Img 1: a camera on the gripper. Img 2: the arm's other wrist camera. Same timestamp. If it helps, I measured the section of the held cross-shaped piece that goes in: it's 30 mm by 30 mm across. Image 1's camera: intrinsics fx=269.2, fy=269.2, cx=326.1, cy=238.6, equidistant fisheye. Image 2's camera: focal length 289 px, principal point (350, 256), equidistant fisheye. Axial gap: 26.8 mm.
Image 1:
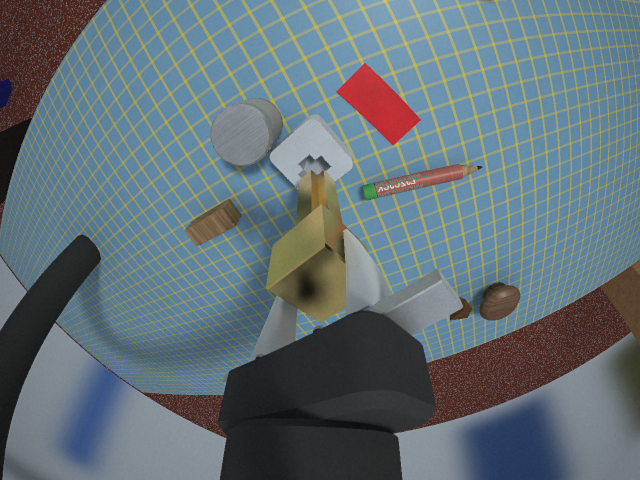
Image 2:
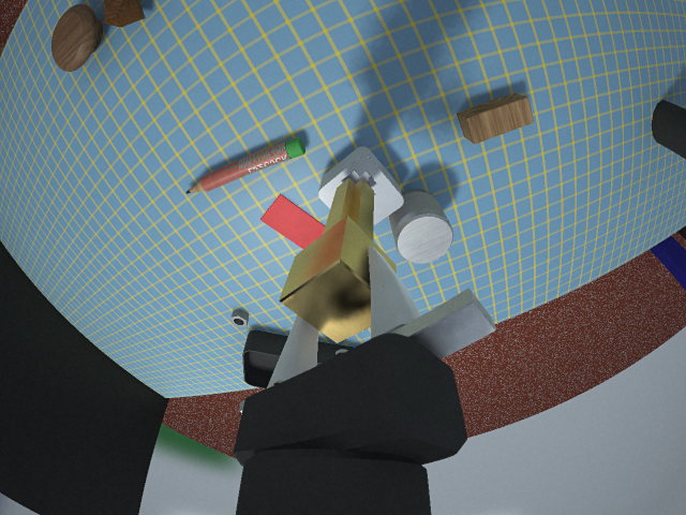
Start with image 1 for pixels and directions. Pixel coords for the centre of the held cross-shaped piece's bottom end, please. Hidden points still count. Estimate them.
(316, 185)

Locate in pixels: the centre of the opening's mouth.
(314, 171)

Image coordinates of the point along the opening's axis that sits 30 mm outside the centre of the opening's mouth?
(311, 182)

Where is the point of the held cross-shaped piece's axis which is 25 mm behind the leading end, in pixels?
(317, 198)

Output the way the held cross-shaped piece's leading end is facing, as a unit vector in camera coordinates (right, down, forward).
[-0.05, -0.58, 0.81]

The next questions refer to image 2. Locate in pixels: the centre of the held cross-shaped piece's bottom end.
(354, 195)

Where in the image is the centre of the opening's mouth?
(358, 187)

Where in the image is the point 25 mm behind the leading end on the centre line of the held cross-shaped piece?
(352, 208)

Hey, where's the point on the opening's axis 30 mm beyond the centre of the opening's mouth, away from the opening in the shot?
(359, 201)

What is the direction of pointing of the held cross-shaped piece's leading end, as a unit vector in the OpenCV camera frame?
[0.08, -0.59, 0.80]

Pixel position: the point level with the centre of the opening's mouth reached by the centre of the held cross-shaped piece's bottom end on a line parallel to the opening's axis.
(354, 182)

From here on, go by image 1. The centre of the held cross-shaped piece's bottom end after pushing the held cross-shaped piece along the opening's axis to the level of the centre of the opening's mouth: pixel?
(318, 175)

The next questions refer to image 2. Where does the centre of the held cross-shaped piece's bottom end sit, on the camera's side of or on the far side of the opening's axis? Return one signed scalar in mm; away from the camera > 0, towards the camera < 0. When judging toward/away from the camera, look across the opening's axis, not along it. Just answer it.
-4.9

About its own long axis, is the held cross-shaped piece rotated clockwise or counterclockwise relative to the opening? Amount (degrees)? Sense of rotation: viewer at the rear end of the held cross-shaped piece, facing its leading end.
2° counterclockwise

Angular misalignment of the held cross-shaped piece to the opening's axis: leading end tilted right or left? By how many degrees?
5° right

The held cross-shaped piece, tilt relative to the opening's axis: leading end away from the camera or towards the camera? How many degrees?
1° away

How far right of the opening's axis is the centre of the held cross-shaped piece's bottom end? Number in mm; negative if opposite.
-3.8

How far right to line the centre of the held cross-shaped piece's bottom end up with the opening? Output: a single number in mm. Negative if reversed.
+3.8

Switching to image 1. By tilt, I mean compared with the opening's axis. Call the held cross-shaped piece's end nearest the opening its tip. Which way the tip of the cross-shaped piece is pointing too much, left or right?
It points too much to the left.
